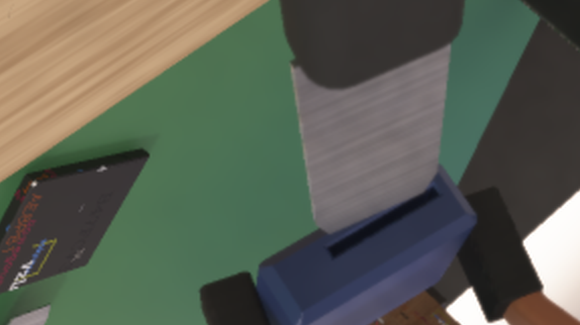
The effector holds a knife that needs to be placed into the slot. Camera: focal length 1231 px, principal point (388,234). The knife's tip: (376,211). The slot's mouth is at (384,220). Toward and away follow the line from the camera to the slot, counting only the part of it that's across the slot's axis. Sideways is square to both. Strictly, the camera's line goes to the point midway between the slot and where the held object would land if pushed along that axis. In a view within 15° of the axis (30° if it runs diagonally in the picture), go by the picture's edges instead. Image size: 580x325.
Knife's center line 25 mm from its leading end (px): (375,157)
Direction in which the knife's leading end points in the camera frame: [0.00, 0.34, 0.94]
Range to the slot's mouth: 23.3 cm
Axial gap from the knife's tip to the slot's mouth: 8.8 mm
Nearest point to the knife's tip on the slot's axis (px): (390,204)
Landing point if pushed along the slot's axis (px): (370,227)
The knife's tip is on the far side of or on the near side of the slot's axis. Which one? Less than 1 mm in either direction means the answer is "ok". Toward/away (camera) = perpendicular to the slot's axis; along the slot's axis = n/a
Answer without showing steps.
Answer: Near side
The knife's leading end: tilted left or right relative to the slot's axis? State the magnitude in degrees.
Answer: 8° right
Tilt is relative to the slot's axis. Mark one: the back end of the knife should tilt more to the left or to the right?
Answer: right
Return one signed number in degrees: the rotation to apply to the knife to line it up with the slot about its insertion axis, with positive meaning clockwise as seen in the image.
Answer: -8
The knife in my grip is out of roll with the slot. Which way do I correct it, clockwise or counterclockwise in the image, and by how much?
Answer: Counterclockwise, by 8°.
